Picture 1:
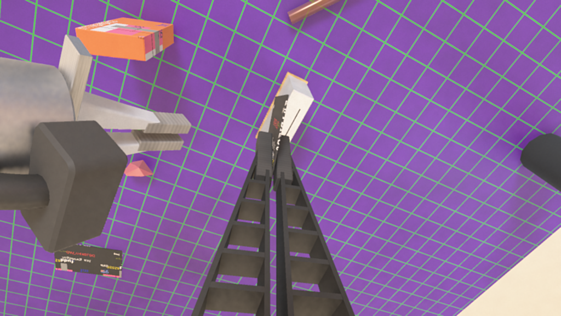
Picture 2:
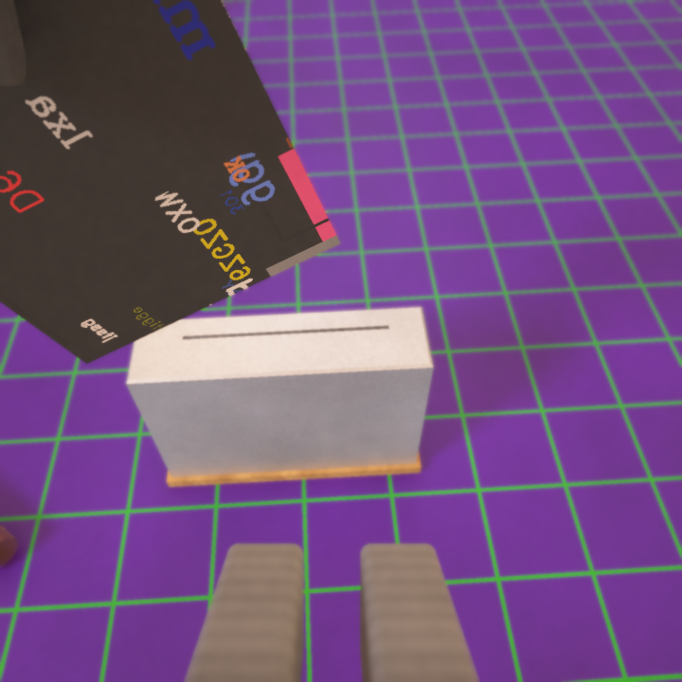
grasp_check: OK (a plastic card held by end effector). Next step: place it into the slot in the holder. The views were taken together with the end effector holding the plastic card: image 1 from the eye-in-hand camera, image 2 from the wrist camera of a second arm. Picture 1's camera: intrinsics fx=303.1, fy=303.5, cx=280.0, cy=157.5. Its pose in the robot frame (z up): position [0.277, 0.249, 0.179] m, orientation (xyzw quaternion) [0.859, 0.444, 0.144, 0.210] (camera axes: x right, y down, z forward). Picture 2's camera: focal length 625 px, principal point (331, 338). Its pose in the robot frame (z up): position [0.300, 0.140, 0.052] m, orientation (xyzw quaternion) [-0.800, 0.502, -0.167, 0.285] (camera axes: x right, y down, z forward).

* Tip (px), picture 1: (268, 131)
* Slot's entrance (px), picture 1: (286, 134)
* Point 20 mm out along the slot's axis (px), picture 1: (288, 144)
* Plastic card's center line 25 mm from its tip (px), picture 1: (270, 135)
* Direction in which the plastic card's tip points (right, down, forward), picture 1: [-0.09, -0.19, 0.98]
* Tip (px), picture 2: (211, 304)
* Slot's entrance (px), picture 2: (286, 332)
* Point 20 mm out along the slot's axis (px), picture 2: (279, 279)
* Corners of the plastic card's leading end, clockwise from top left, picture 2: (93, 358), (332, 244), (334, 247), (93, 361)
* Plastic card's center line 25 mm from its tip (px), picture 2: (136, 219)
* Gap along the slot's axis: 39.3 mm
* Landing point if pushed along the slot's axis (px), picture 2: (239, 414)
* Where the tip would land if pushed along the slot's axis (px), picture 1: (267, 113)
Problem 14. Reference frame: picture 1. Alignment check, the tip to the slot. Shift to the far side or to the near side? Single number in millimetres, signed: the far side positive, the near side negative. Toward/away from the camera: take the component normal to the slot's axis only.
22.8
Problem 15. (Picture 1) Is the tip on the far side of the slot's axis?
No
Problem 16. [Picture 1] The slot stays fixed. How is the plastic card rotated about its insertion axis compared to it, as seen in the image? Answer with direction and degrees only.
counterclockwise 14 degrees
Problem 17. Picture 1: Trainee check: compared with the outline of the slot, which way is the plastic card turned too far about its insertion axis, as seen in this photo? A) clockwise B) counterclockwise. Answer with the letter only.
B
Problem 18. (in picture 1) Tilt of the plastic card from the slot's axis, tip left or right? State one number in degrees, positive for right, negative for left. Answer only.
-4
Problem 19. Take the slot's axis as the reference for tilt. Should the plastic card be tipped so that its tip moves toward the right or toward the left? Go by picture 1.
Its tip should move toward the right.
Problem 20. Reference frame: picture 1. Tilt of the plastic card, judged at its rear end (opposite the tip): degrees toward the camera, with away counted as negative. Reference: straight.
18°
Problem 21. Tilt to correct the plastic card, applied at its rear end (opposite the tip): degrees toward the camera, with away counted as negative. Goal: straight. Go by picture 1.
-18°
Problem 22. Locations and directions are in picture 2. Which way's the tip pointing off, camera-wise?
Away from the camera.
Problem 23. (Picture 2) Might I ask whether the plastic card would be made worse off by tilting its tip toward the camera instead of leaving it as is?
No
